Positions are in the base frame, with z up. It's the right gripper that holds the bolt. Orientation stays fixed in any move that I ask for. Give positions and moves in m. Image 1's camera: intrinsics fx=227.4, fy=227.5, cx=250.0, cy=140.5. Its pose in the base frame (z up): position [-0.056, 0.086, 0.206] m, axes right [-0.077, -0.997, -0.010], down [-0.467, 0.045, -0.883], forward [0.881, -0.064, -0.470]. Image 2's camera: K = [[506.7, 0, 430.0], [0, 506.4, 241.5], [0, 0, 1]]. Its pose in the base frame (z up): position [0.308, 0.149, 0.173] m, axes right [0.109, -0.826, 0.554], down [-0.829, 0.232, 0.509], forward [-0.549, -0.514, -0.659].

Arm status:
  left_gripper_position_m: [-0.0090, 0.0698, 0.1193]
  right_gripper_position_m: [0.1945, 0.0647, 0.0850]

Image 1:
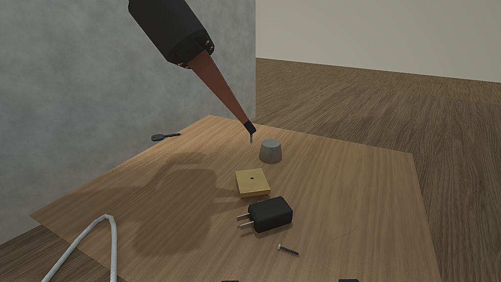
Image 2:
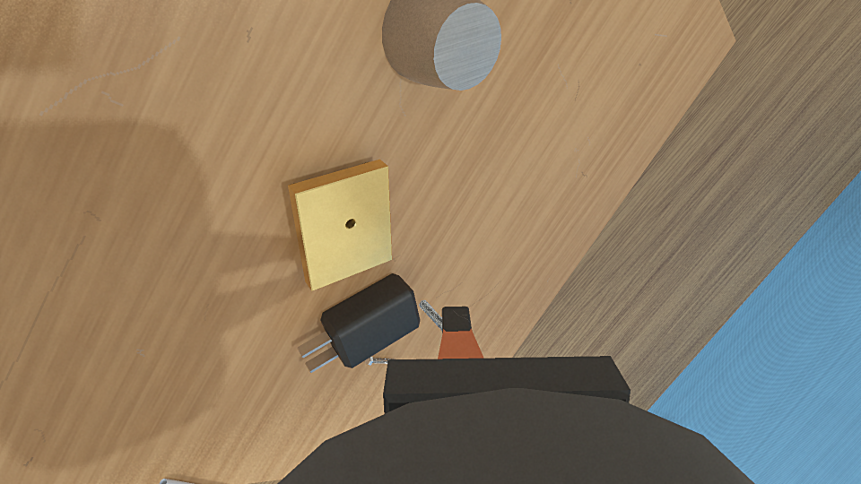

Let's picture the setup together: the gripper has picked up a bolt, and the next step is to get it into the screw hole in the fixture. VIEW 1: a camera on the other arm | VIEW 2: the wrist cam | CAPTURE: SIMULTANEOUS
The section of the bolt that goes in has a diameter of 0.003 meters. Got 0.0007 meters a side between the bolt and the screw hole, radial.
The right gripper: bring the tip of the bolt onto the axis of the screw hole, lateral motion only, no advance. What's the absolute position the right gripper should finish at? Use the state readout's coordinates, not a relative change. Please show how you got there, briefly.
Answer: Now at [0.1945, 0.0647, 0.0850]
Move by [0.0000, -0.0006, 0.0000]
x: 0.1945 + 0.0000 = 0.1945
y: 0.0647 - 0.0006 = 0.0641
z: 0.0850 + 0.0000 = 0.0850
Answer: [0.1945, 0.0641, 0.0850]
